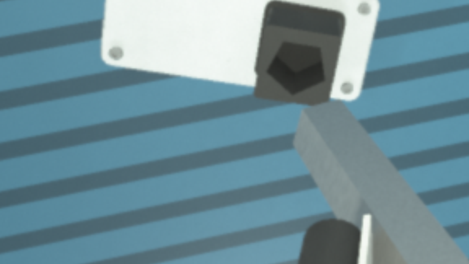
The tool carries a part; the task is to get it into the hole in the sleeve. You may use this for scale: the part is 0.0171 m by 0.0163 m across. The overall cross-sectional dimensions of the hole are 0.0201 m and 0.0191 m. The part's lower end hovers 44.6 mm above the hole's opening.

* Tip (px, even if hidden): [321, 124]
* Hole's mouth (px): [297, 67]
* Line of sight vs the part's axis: 38°
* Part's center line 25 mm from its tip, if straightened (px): [320, 175]
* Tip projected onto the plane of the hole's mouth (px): [322, 61]
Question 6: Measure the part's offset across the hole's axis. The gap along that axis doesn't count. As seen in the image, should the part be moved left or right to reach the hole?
Left
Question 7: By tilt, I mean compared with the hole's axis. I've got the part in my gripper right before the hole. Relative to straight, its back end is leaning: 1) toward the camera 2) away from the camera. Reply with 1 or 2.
2
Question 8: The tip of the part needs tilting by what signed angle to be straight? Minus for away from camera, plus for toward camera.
-3°
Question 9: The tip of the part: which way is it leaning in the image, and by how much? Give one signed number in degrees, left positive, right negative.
21°
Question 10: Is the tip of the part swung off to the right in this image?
No.
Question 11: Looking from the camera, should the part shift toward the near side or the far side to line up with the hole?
Far side
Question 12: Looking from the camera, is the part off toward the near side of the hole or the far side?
Near side
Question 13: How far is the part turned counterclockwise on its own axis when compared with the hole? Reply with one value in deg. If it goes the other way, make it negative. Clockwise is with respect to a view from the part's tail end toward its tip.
14
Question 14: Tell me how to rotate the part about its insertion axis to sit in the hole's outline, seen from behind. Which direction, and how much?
Clockwise, 14 degrees
